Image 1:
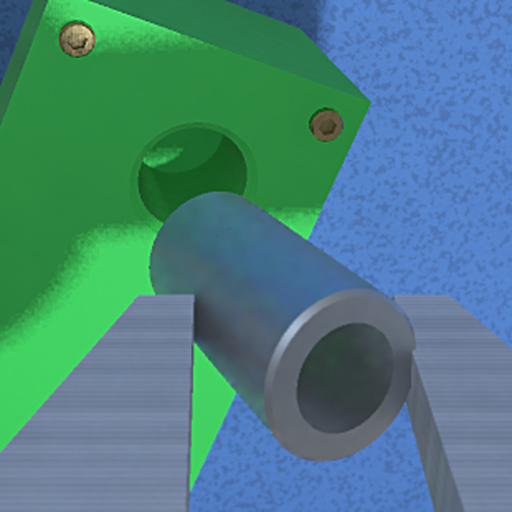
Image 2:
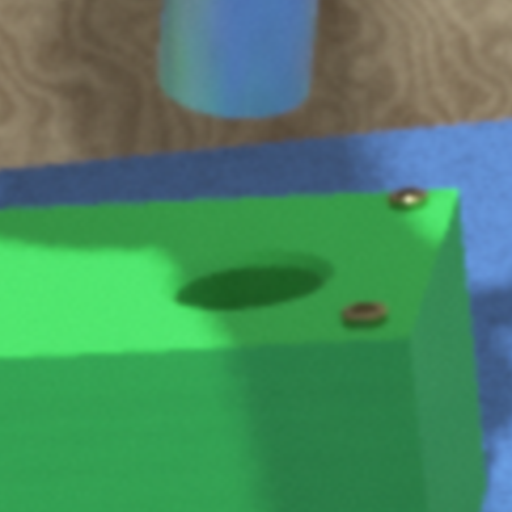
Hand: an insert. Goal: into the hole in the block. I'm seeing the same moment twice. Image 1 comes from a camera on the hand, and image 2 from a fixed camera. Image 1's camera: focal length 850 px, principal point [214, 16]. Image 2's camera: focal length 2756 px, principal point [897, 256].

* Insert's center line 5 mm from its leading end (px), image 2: [237, 42]
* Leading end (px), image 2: [234, 81]
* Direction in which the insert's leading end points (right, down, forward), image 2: [-0.19, 0.85, 0.50]
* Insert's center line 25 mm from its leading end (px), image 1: [318, 352]
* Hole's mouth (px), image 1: [194, 183]
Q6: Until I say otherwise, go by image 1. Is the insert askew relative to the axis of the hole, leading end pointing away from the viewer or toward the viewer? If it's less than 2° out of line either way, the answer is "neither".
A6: Away
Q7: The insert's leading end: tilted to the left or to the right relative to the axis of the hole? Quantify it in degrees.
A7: Left, 16.2°
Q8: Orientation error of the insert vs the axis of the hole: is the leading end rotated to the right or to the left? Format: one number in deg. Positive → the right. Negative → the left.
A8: -16.2
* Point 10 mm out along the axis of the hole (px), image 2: [237, 196]
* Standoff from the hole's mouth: 23.0 mm
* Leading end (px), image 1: [212, 256]
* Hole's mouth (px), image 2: [247, 279]
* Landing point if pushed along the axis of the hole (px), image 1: [186, 175]
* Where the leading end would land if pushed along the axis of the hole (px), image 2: [257, 274]
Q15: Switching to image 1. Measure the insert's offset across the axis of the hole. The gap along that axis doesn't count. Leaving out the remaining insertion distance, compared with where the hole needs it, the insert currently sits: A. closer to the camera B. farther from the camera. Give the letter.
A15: A
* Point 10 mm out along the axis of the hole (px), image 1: [204, 215]
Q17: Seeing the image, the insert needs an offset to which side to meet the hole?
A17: The right
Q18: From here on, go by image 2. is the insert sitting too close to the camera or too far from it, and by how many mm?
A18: too far from the camera, 1.4 mm
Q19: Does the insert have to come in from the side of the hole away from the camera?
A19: Yes
